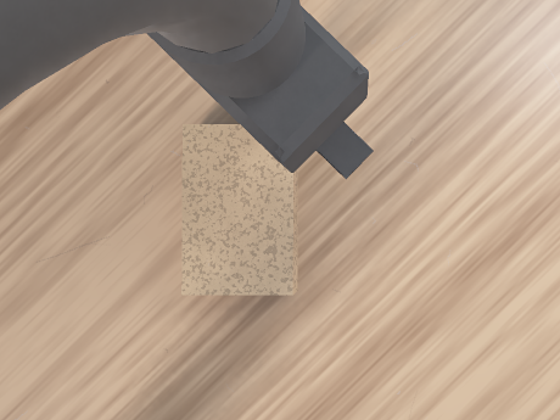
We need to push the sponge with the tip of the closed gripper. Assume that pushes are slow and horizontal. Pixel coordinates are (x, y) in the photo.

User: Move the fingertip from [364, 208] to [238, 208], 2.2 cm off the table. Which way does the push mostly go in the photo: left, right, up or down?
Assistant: left

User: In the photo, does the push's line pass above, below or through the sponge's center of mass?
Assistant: Through it

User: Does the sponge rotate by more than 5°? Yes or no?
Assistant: No
